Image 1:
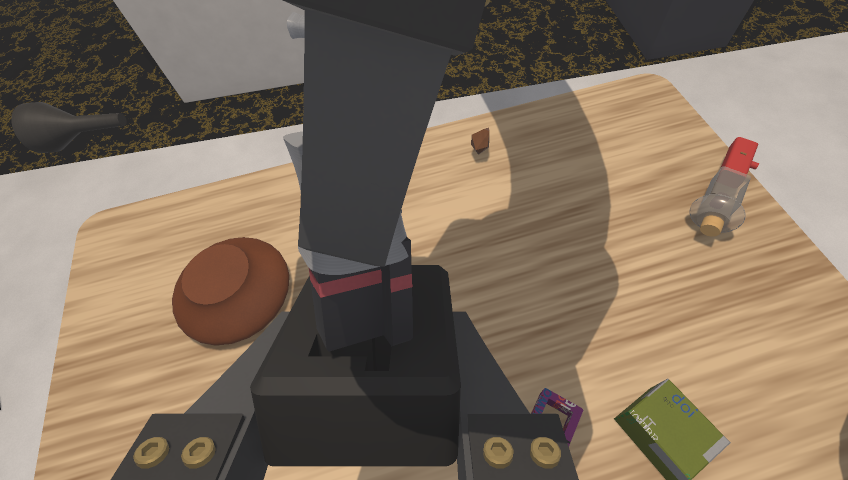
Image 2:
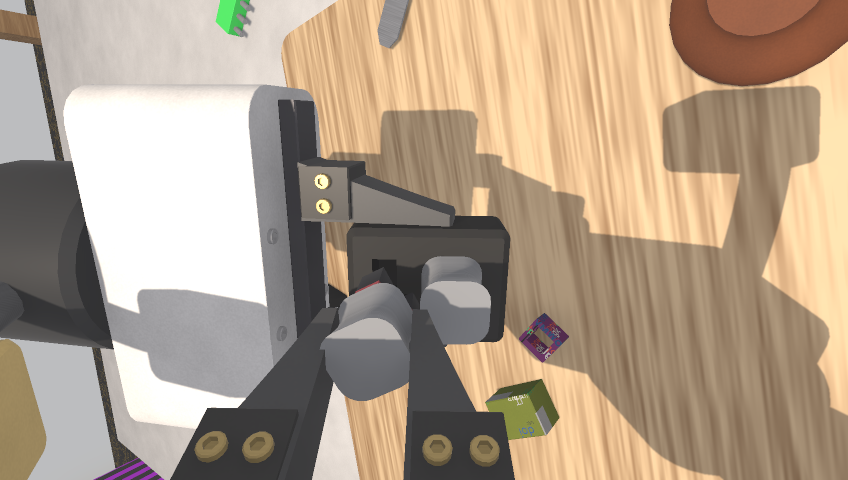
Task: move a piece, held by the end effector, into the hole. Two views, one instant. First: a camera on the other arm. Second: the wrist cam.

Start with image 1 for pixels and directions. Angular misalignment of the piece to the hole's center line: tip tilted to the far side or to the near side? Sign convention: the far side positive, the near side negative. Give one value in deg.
0
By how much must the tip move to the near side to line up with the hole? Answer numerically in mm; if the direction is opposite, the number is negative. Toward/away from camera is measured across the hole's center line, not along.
0
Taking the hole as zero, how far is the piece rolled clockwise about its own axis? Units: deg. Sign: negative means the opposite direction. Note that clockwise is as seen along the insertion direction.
-27
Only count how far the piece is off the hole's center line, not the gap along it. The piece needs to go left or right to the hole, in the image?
Left
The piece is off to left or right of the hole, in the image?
Right
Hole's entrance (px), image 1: [352, 344]
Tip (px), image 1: [360, 330]
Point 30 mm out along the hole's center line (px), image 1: [341, 206]
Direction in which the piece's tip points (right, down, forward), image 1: [0.01, 0.92, 0.39]
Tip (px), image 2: [385, 292]
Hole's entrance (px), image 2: [384, 283]
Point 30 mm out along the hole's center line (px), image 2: [372, 328]
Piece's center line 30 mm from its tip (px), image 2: [372, 340]
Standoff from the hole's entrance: 3 mm
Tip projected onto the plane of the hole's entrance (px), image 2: [386, 288]
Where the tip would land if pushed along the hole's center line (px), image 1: [361, 343]
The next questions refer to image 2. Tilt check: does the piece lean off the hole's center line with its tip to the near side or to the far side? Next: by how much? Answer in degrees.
0 deg
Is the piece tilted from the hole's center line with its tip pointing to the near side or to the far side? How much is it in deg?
0 deg
